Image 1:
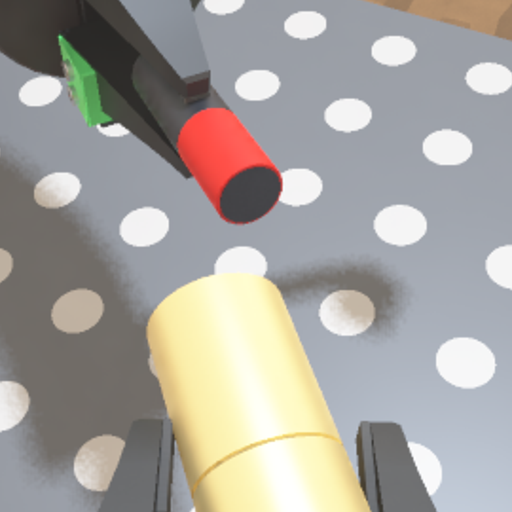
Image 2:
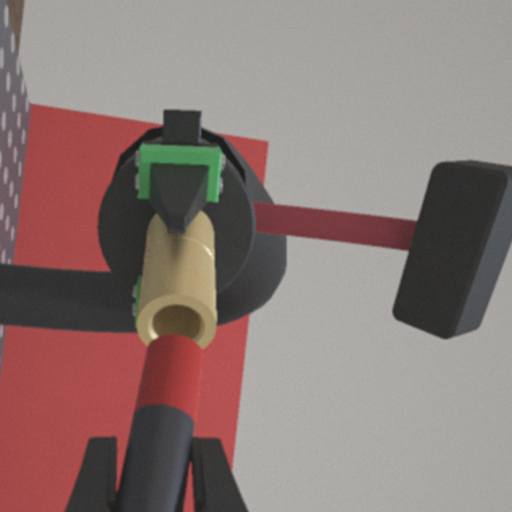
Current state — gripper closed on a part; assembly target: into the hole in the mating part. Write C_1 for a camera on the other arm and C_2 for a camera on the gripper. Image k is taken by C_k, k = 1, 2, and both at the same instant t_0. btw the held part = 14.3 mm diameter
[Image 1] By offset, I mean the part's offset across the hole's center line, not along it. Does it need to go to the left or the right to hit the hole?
left

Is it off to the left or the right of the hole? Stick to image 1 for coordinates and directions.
right

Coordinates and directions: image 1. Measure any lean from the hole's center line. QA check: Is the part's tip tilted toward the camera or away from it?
The tip is tilted 3° toward the camera.

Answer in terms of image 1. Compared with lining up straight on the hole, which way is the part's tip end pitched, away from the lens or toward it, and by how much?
Toward the lens, 3°

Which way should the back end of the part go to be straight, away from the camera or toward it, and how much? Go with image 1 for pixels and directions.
Toward the camera, 3 degrees.

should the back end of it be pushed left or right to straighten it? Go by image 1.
right

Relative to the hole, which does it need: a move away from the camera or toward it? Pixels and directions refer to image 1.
toward

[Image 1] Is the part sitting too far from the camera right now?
Yes
